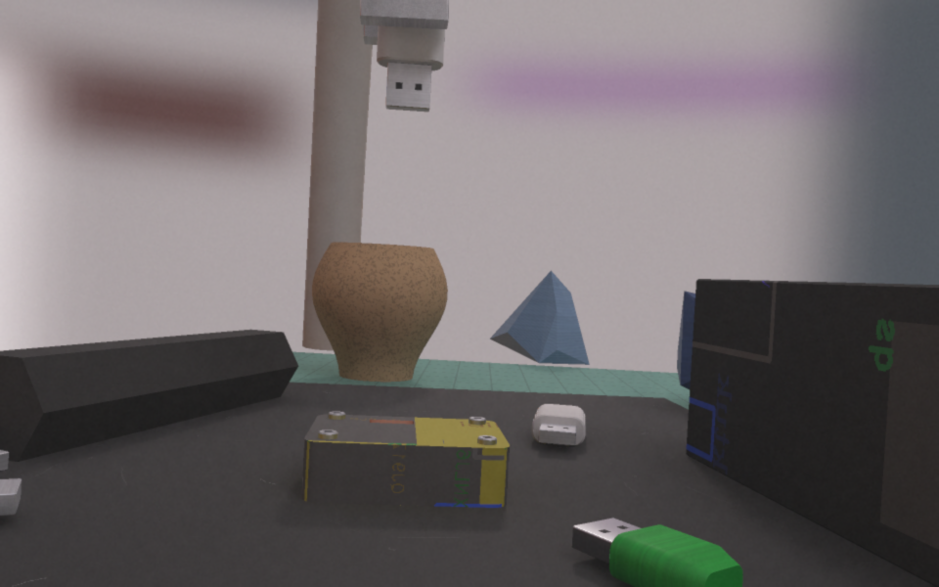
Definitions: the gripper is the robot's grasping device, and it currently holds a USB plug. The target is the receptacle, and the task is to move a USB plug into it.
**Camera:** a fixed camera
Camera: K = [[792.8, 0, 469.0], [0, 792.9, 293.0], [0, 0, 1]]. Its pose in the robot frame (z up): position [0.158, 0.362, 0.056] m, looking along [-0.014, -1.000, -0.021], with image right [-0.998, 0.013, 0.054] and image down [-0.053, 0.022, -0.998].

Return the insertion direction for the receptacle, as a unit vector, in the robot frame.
[0.00, 0.00, -1.00]
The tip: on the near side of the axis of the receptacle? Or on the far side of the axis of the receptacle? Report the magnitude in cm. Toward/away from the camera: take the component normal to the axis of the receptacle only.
0.00 cm
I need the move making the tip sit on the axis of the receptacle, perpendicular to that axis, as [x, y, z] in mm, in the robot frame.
[-0.1, 0.0, 0.0]
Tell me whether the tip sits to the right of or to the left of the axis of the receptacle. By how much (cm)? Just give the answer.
0.01 cm left
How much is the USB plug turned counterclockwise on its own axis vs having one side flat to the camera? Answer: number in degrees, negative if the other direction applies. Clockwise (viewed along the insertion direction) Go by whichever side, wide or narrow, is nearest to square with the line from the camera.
0
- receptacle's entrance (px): [391, 421]
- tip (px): [407, 109]
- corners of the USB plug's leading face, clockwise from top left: [385, 105], [429, 108], [429, 112], [385, 109]
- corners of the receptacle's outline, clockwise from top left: [370, 419], [413, 420], [414, 424], [369, 422]
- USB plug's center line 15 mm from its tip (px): [410, 54]
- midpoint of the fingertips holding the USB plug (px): [404, 32]
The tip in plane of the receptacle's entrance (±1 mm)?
no
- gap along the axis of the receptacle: 8.62 cm
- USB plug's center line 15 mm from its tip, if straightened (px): [410, 54]
